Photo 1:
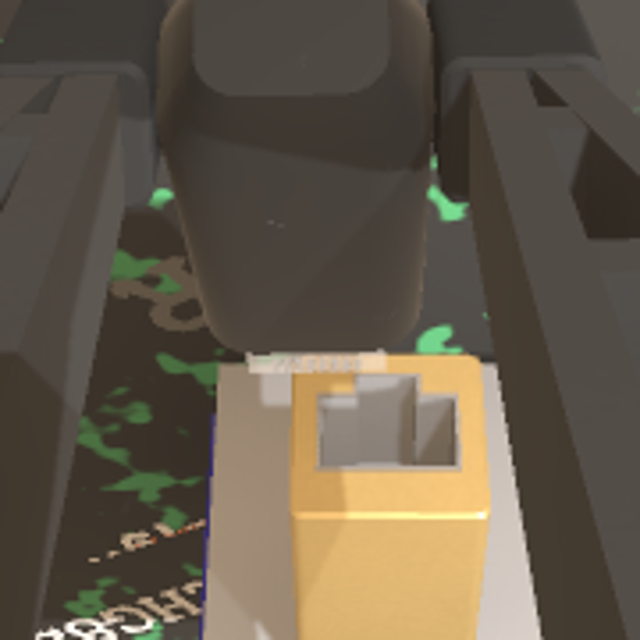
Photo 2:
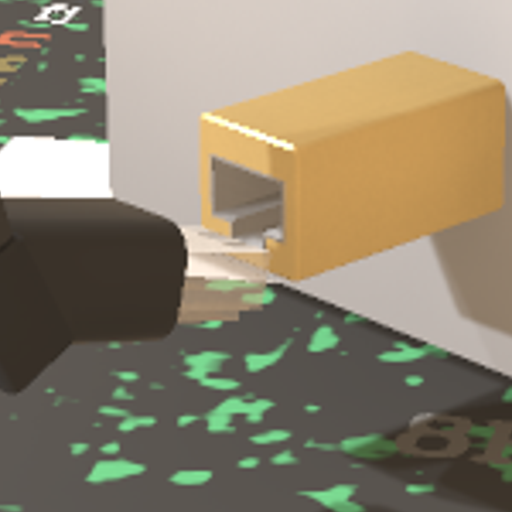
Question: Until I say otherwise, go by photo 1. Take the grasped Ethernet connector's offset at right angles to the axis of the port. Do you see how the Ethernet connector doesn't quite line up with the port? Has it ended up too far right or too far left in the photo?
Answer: It's ended up too far left.
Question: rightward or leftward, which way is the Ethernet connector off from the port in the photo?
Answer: leftward
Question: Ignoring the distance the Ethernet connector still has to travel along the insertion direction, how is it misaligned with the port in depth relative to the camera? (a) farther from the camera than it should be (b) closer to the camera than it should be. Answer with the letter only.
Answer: a
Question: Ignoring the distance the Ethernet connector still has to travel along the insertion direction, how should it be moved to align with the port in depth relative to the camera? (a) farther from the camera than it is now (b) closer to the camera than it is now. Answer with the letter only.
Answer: b
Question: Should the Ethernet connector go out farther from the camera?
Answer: No
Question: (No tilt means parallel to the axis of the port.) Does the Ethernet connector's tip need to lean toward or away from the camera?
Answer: It needs to lean toward the camera.
